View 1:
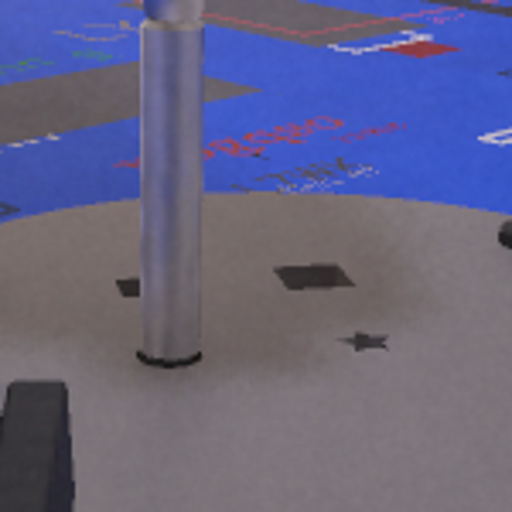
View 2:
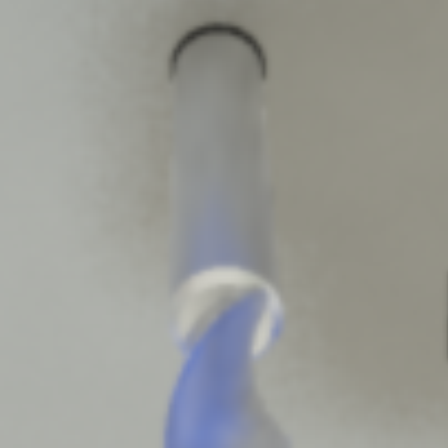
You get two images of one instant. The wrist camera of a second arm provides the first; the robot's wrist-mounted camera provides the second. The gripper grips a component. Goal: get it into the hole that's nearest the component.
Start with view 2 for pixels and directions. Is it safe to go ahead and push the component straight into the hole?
Yes. It's lined up and straight, so slide it straight in.
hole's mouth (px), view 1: [169, 355]
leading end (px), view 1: [170, 353]
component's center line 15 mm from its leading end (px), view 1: [171, 187]
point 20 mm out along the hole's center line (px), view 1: [170, 131]
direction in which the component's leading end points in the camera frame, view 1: [-0.02, 0.96, 0.29]
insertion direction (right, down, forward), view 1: [-0.02, 0.96, 0.29]
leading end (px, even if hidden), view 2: [217, 71]
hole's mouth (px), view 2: [217, 69]
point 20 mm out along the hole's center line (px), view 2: [222, 224]
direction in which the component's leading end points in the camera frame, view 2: [0.00, -0.52, 0.85]
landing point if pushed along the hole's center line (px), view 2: [217, 70]
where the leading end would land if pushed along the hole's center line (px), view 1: [170, 355]
